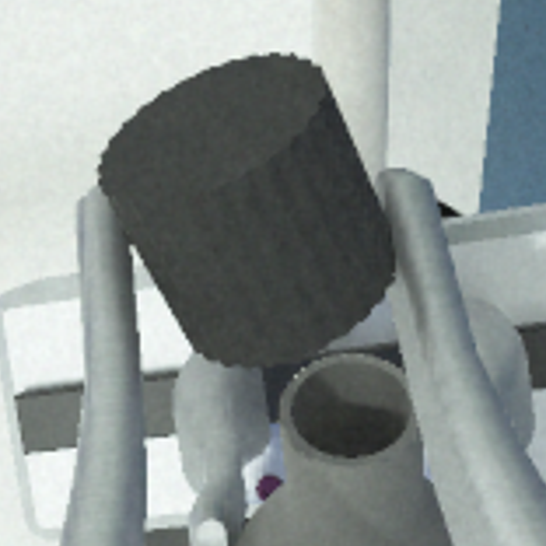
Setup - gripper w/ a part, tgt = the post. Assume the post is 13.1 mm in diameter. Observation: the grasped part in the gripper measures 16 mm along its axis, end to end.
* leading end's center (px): (289, 287)
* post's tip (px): (350, 408)
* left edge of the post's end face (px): (278, 413)
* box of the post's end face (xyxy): [278, 352, 424, 469]
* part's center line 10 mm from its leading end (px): (240, 190)
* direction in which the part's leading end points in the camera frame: [0.42, 0.73, 0.53]
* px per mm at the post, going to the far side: 9.0
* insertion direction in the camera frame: [0.14, 0.66, 0.74]
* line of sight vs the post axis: 36°
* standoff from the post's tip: 17.7 mm
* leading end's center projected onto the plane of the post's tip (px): (302, 417)
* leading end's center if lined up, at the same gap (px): (343, 277)
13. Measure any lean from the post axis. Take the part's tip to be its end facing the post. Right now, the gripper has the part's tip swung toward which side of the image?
Right
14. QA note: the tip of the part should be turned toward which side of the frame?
Left
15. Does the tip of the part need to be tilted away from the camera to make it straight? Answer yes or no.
yes
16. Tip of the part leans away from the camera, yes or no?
No
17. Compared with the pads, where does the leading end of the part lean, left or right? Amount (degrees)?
right, 24°
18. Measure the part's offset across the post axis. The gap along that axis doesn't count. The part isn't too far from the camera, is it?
No, it isn't.
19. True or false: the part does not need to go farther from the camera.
False
